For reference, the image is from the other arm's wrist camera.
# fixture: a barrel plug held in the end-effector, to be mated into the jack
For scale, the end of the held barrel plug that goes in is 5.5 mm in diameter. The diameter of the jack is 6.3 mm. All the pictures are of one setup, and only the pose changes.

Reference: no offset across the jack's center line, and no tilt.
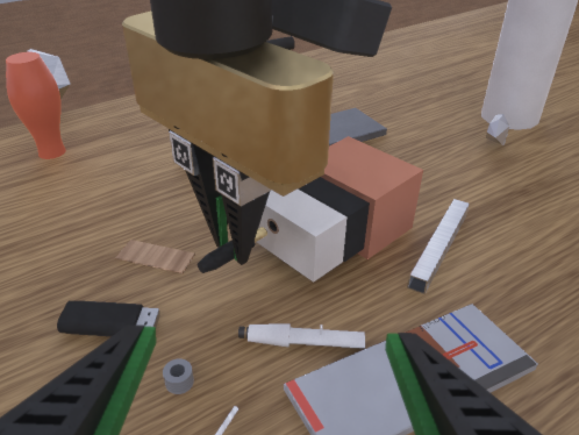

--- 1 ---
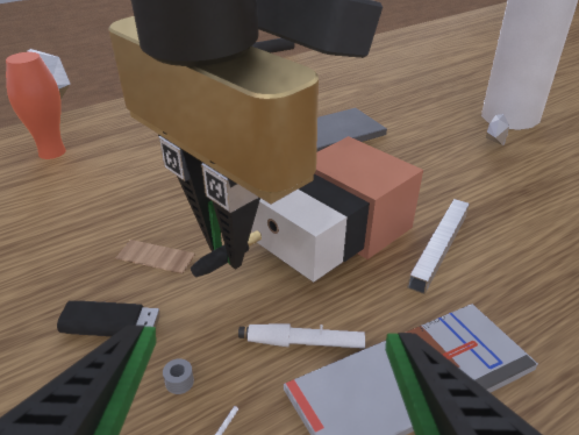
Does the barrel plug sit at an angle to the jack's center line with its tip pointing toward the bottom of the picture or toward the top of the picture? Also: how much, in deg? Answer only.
0°
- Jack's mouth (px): (272, 226)

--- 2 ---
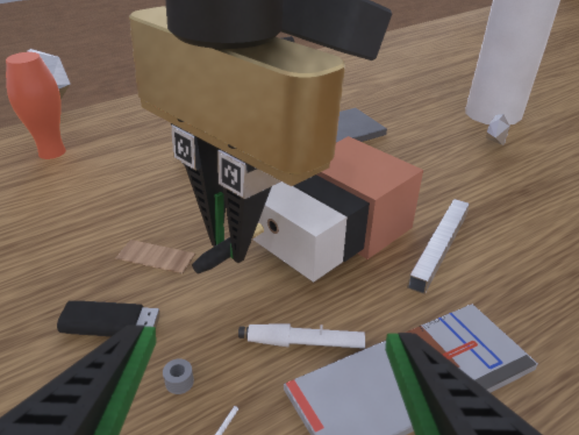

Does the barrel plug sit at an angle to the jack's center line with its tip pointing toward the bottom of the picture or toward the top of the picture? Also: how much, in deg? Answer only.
2° up
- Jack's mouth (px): (272, 226)

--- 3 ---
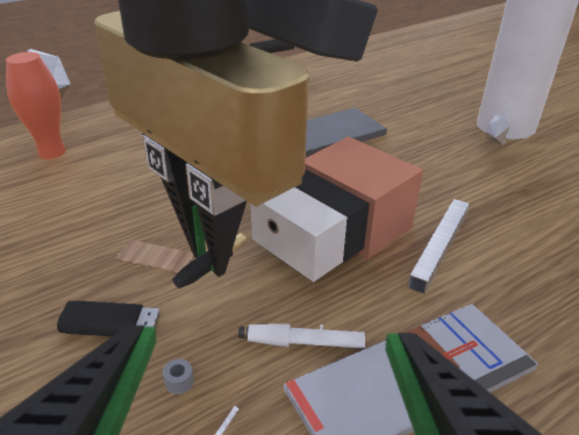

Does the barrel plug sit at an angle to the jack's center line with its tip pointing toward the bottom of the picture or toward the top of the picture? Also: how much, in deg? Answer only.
4° up
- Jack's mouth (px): (272, 226)

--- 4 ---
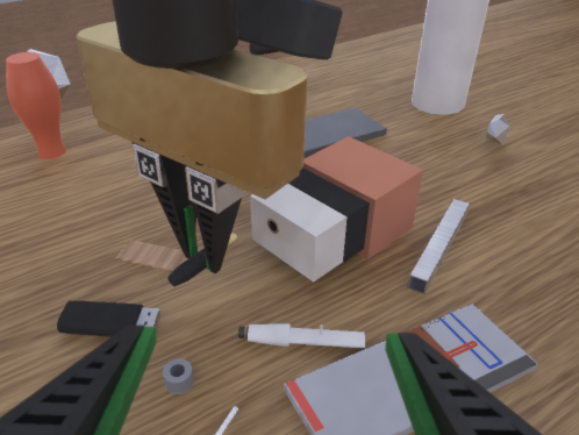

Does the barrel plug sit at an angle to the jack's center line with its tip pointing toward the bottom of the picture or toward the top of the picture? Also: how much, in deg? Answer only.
5° up
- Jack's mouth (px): (272, 226)

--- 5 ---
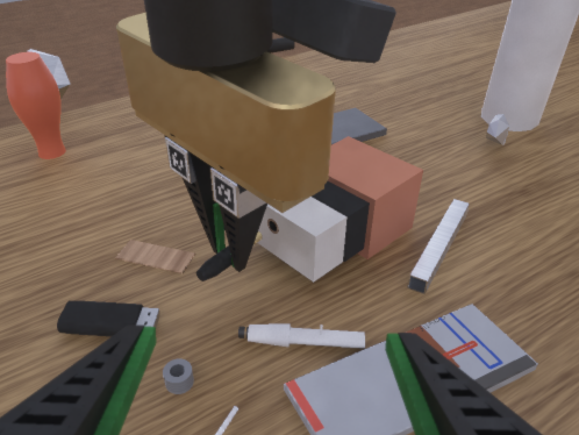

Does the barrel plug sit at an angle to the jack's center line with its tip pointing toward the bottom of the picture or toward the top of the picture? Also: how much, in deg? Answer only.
4° up
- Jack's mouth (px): (272, 226)

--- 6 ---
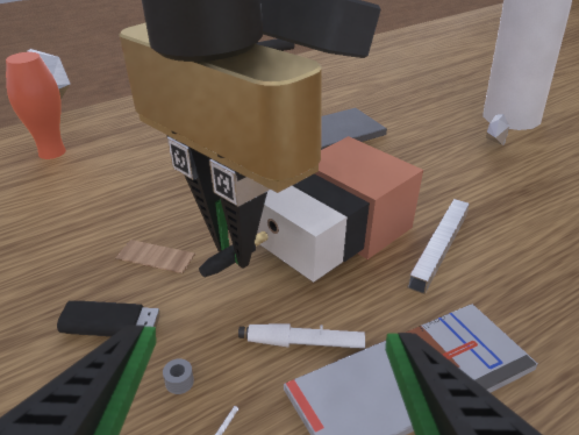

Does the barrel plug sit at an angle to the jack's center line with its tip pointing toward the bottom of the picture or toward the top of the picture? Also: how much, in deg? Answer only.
0°
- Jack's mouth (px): (272, 226)

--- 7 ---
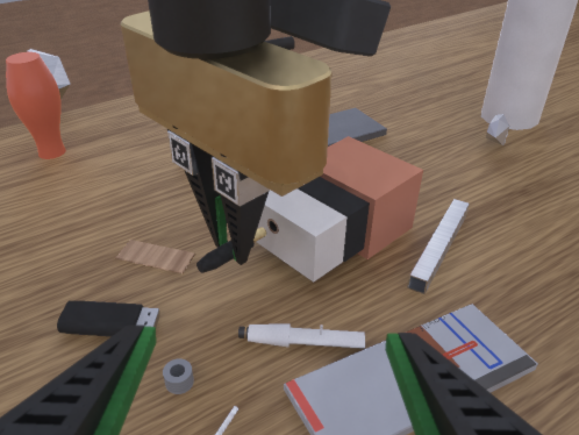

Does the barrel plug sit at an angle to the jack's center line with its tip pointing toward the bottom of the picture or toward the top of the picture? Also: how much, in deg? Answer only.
0°
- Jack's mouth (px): (272, 226)
